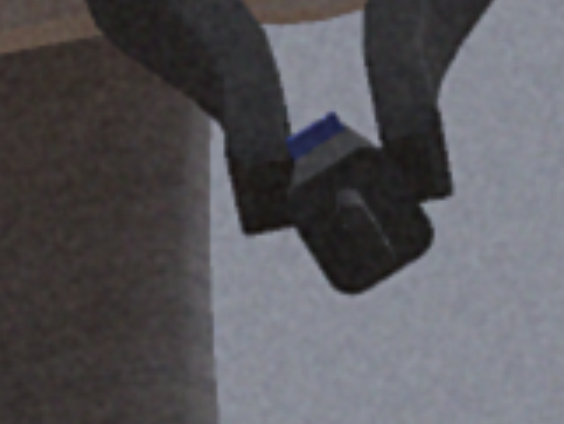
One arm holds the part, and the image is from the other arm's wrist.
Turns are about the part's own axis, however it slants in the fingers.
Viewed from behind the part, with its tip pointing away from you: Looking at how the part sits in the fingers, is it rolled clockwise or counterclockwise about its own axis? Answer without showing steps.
clockwise

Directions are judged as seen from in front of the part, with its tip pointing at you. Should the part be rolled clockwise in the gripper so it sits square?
yes

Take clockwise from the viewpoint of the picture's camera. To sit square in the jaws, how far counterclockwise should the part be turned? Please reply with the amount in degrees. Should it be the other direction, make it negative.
-21
